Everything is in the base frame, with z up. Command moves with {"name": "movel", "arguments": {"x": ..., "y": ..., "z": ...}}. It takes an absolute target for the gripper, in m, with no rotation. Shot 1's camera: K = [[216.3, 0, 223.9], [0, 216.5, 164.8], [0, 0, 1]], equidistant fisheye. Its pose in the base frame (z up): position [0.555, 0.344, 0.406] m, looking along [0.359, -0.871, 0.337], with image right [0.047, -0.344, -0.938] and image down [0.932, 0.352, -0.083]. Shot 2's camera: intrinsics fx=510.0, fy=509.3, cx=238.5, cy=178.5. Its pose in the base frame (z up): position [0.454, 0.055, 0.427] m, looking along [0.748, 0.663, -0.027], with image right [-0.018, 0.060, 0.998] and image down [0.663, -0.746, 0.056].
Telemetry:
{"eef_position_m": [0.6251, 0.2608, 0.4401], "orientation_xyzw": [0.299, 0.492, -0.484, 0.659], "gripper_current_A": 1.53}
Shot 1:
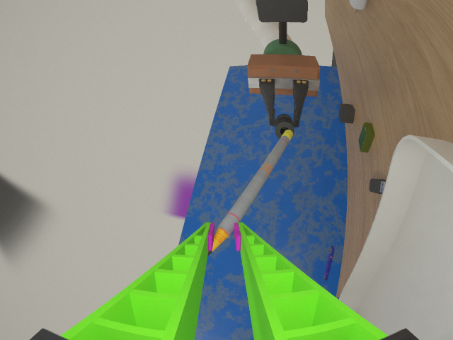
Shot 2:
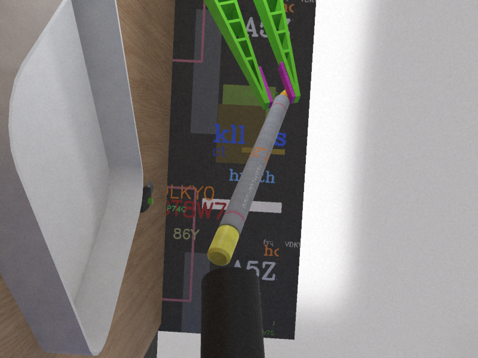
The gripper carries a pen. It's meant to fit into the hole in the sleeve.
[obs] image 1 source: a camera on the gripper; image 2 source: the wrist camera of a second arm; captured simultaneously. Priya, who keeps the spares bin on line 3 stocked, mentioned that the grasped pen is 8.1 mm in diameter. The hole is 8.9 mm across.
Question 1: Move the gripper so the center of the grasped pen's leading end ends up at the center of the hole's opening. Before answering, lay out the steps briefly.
Now at [0.6251, 0.2608, 0.4401]
Move by [0.0003, -0.0084, 0.0047]
x: 0.6251 + 0.0003 = 0.6254
y: 0.2608 - 0.0084 = 0.2524
z: 0.4401 + 0.0047 = 0.4448
Final answer: {"name": "movel", "arguments": {"x": 0.6254, "y": 0.2524, "z": 0.4448}}
